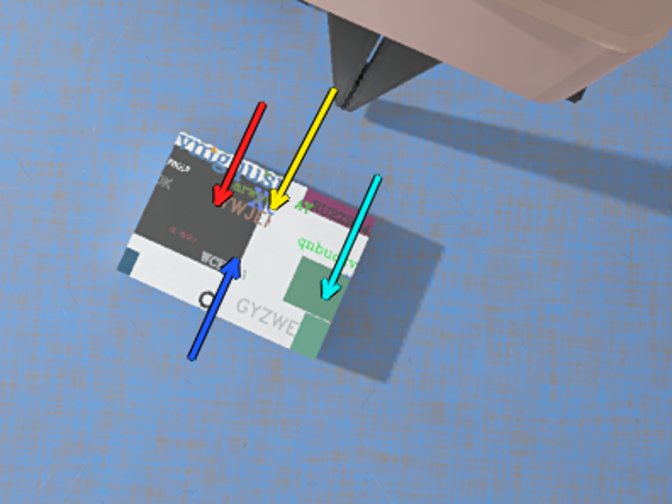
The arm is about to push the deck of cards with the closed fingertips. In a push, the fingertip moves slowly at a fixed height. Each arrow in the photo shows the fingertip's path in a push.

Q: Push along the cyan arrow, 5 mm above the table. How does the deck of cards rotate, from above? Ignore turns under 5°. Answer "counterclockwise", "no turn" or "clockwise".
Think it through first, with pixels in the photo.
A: The push goes from (377, 177) to (325, 296).
In the photo, it goes mostly down.
The center of mass is at (246, 245).
The push's line passes right of the center of mass.
Pushing down, right of the center of mass, turns it clockwise.
Answer: clockwise
